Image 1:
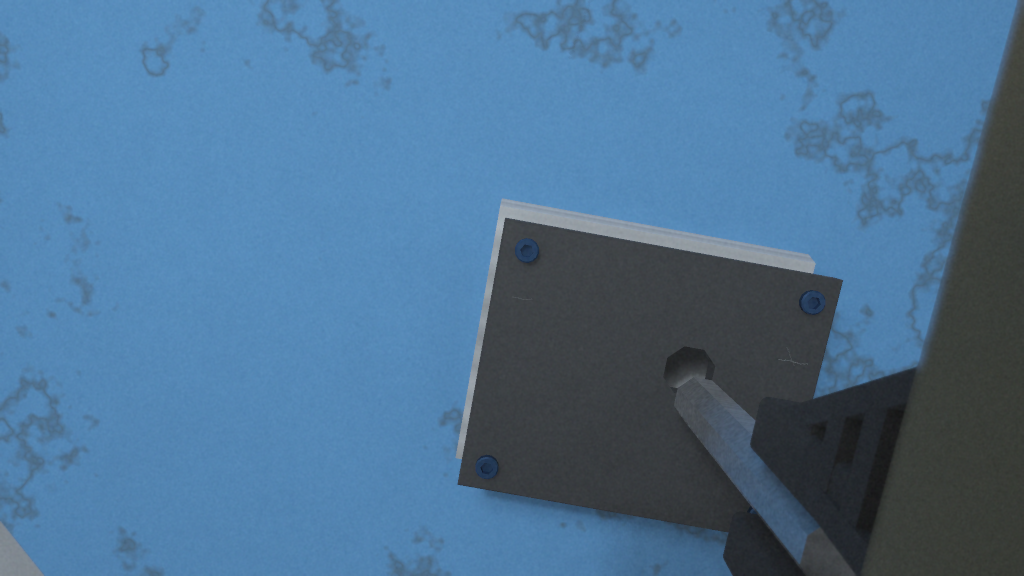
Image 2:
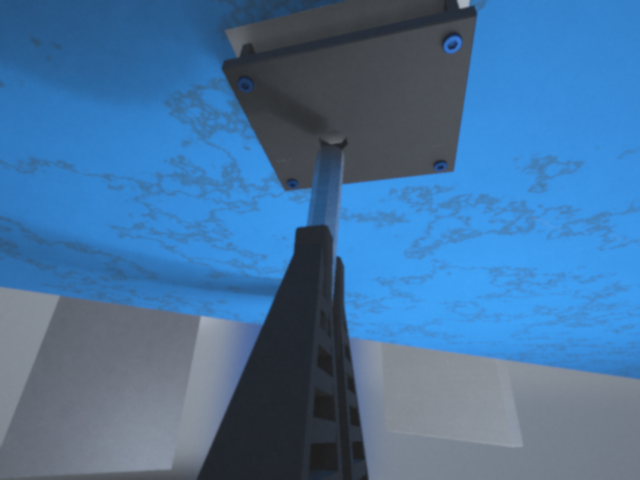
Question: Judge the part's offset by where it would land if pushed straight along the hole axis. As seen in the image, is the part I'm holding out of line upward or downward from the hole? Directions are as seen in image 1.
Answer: downward
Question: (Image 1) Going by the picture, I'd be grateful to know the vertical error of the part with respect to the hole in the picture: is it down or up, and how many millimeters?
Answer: Down, 3.1 mm
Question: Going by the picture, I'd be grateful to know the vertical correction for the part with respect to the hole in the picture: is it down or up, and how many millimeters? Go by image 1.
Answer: Up, 3.1 mm
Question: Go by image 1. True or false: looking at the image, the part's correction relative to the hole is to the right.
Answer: True
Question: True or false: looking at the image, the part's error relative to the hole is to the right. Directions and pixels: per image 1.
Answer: False
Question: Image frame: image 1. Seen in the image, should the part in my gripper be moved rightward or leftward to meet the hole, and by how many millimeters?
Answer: Rightward, 0.6 mm
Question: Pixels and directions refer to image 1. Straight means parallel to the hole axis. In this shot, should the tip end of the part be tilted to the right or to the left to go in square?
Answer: It should be tilted to the right.
